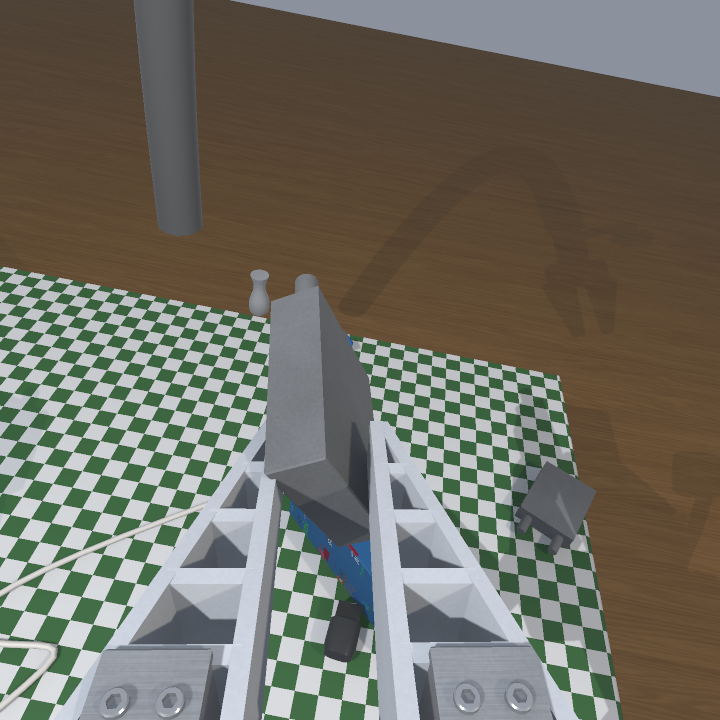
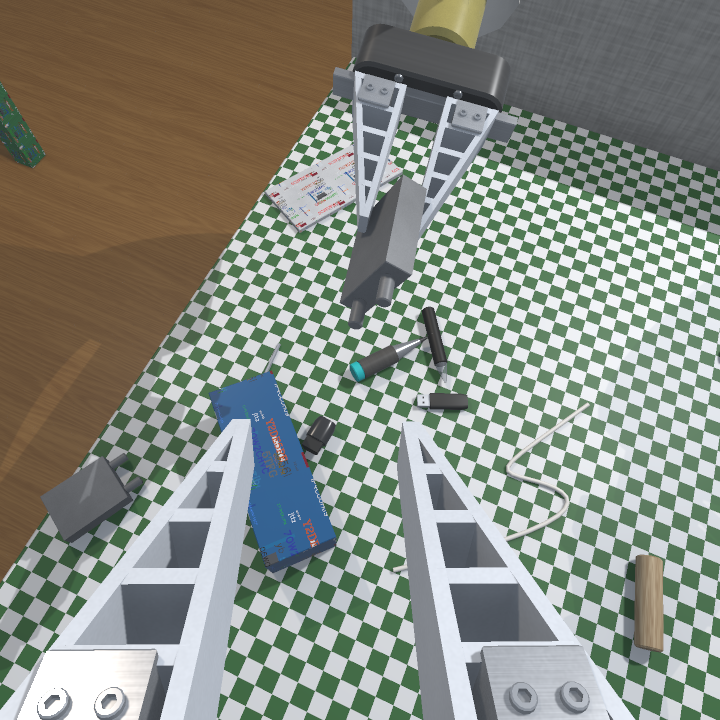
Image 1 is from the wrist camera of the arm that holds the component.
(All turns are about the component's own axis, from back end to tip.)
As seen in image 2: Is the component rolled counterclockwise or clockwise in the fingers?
Clockwise

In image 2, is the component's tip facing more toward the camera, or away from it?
Toward

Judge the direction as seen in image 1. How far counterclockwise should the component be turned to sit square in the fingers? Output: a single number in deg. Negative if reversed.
-22.8

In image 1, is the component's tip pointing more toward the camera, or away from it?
Away

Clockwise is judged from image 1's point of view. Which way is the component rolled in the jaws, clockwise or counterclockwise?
Counterclockwise

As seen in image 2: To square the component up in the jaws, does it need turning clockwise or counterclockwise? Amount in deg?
Counterclockwise, 22.8°
